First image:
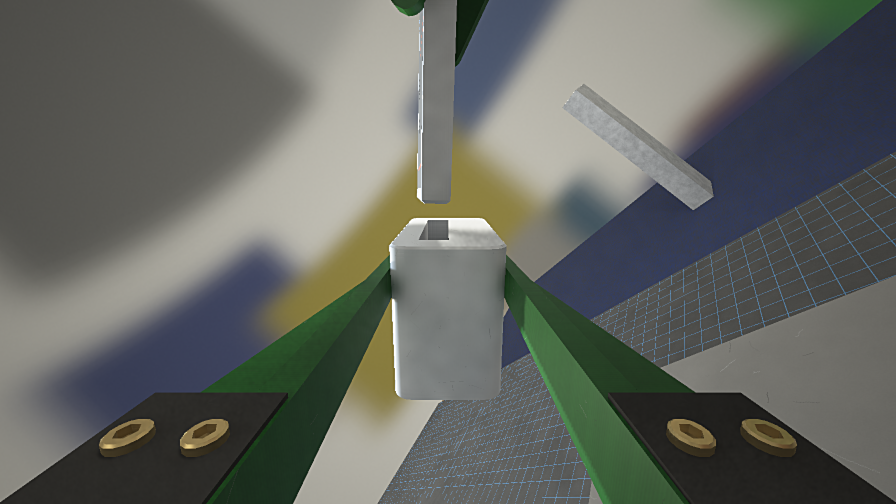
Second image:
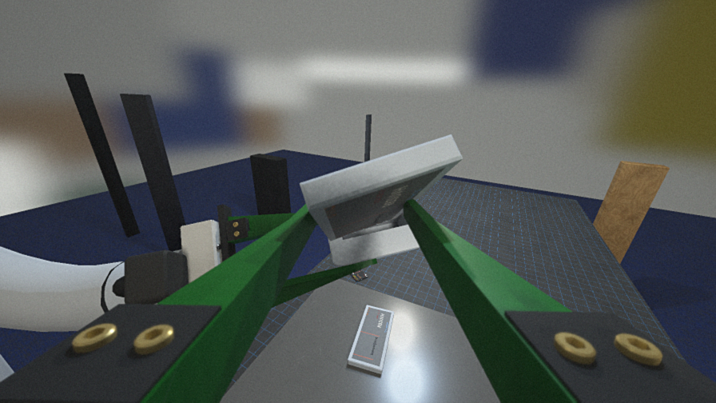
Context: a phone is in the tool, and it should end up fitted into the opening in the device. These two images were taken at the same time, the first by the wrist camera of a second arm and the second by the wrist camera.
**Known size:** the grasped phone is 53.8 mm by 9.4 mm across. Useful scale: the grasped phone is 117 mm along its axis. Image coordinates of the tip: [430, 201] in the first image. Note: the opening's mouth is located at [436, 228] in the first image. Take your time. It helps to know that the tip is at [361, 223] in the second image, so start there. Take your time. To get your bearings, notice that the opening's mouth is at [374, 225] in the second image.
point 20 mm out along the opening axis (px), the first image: [435, 181]
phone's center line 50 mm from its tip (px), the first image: [433, 66]
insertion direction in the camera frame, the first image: [0.00, 0.97, 0.23]
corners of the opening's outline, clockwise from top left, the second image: [339, 226], [405, 211], [408, 224], [342, 239]
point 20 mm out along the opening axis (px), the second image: [375, 221]
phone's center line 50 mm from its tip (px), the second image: [367, 210]
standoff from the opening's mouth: 12 mm
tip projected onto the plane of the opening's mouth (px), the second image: [361, 226]
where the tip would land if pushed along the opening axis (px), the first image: [430, 231]
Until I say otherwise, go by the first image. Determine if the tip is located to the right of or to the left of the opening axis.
left
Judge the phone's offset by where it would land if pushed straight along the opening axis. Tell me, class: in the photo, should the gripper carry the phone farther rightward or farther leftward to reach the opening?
It should carry it farther rightward.
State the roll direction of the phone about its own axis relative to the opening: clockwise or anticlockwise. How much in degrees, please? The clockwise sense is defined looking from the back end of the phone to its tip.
anticlockwise, 7°
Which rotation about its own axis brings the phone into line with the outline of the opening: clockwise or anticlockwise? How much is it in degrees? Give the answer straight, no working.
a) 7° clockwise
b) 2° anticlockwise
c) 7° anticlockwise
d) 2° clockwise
a
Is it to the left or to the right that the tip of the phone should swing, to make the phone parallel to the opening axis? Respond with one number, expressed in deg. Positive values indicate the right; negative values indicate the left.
2
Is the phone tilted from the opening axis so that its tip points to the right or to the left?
left
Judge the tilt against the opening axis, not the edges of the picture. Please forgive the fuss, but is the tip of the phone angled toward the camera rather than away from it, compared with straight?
Yes
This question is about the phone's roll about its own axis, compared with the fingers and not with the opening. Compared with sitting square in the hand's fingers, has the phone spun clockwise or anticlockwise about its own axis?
anticlockwise
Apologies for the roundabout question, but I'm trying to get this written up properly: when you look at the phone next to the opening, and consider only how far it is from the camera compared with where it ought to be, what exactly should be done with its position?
Move it farther from the camera
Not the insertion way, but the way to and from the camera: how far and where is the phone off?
10 mm too close to the camera
